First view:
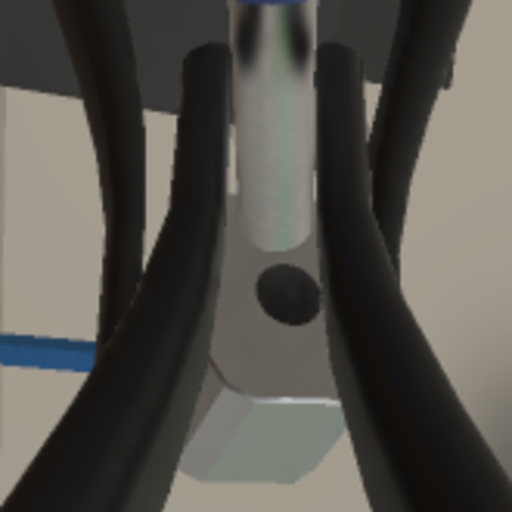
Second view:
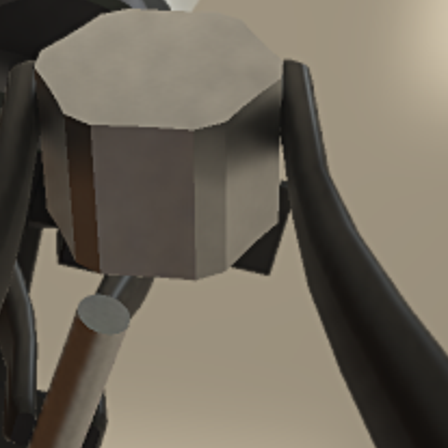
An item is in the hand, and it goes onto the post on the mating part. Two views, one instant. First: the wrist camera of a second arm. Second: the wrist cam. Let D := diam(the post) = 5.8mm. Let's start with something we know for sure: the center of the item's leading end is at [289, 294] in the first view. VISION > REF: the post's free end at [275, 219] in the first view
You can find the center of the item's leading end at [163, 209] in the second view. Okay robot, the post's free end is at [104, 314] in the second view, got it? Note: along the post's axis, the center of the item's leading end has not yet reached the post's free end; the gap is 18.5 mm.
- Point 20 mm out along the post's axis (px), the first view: [277, 344]
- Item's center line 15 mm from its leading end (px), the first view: [238, 373]
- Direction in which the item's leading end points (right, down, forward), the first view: [0.31, -0.61, -0.73]
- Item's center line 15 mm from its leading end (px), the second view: [159, 76]
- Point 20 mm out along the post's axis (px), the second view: [158, 169]
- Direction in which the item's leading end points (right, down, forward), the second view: [0.01, 0.87, 0.49]
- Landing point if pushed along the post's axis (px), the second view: [111, 343]
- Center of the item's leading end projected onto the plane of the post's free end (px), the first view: [288, 176]

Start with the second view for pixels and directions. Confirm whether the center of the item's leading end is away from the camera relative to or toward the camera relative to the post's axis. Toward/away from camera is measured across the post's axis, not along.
Toward

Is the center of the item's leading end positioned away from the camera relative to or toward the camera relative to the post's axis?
Toward

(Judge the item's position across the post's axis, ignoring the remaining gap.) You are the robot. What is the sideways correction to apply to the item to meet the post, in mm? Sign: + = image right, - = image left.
-1.8 mm

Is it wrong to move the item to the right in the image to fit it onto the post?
Yes

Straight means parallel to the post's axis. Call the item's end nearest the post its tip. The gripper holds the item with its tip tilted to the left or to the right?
The tip is tilted to the right.

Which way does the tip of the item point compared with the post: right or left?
Right
